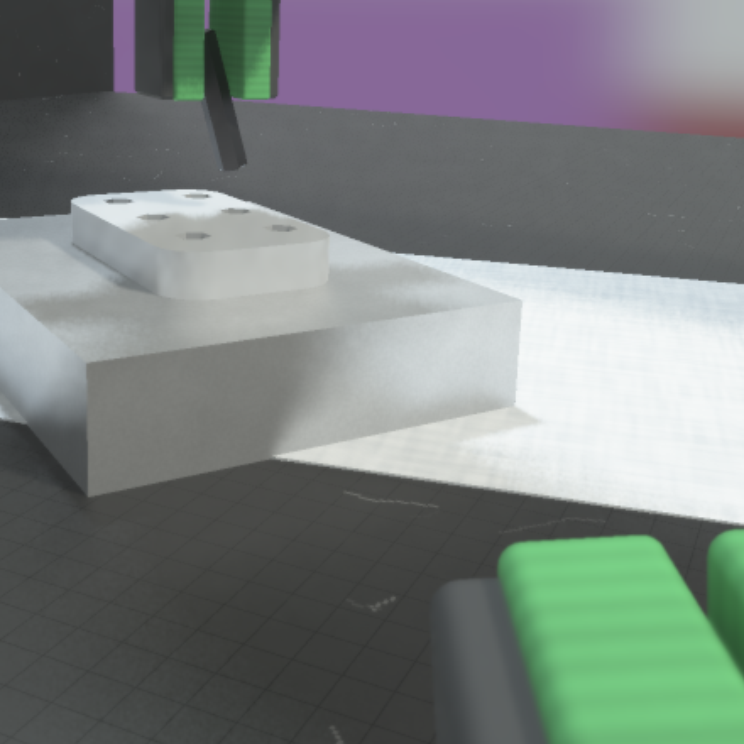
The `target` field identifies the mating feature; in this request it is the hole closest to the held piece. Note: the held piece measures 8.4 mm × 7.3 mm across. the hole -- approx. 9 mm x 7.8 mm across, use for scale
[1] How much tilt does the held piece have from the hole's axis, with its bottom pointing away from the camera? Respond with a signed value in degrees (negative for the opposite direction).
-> 7
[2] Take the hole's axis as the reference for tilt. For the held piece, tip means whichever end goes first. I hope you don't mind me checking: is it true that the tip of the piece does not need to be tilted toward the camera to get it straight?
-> No
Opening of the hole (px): [235, 211]
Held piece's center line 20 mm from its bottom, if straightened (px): [234, 94]
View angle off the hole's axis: 79 deg
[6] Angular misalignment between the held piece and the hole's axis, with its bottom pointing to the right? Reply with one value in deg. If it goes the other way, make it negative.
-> 14
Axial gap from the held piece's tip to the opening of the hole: 11.8 mm
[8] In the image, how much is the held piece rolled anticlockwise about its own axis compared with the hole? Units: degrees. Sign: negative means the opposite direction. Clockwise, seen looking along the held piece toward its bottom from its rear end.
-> -2
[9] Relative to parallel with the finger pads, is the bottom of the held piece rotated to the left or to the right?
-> Right
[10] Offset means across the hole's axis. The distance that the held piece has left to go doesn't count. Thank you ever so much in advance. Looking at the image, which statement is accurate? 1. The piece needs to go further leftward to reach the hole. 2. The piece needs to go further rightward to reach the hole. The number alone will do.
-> 2
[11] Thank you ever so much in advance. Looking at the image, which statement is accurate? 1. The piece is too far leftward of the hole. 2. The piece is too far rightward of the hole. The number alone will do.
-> 1
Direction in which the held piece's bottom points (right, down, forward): [0.21, 0.92, 0.33]
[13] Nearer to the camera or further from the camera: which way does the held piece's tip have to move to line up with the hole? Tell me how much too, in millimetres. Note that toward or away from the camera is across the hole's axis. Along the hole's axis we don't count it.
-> Unclear from this view: somewhere between 10.0 mm nearer and 1.0 mm further. I'd look again from closer, or from another side.
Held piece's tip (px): [233, 167]
